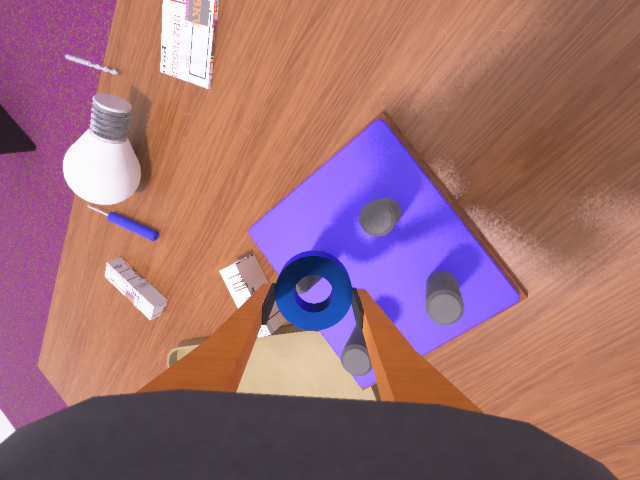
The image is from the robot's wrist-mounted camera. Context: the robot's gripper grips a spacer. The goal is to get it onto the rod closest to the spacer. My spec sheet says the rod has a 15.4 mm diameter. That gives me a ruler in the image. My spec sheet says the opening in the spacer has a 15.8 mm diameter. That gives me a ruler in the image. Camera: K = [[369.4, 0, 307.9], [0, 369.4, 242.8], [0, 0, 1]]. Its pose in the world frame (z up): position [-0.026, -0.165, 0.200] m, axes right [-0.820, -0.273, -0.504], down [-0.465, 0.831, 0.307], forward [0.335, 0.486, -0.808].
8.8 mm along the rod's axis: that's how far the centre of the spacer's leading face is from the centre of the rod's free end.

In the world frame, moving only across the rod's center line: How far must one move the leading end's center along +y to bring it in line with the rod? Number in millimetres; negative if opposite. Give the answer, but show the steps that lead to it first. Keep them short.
Move right ≈ -11.5 mm, along [-0.90, -0.37, -0.22]
Move down in the image ≈ 0.1 mm, along [-0.41, 0.90, 0.18]
y: -11.5 × -0.37 + 0.1 × 0.9 = 4.3 mm
So: +4.3
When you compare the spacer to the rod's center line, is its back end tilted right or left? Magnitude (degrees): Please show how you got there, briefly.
Leading end at (314, 285)
10 mm back along its center line: (313, 293)
If it were straight, that would be at (306, 292)
The difference has a component of 6.5 px right
At about 2.36 px/mm, that's 6.5 / 2.36 = 2.8 mm
Its back end leans asin(2.8 / 10) = 16° that way, so its leading end points left
So: Right, 16°
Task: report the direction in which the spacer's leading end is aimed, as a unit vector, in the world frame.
[0.39, 0.32, -0.86]
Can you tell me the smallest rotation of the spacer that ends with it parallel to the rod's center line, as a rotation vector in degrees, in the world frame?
[-5, 15, 3]
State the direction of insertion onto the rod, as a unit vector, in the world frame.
[0.13, 0.25, -0.96]
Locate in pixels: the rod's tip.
(295, 279)
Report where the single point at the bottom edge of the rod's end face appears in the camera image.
(295, 291)
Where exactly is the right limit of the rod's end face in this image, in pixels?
(308, 280)
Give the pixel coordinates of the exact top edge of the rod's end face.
(295, 266)
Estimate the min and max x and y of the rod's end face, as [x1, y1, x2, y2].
[283, 266, 308, 291]
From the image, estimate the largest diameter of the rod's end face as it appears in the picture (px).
26 px
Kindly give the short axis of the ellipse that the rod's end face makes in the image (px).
24 px
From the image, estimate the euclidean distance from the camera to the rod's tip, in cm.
17.2 cm
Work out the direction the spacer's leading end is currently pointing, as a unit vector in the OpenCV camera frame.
[0.03, -0.18, 0.98]
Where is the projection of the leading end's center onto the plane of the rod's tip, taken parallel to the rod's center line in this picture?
(319, 280)
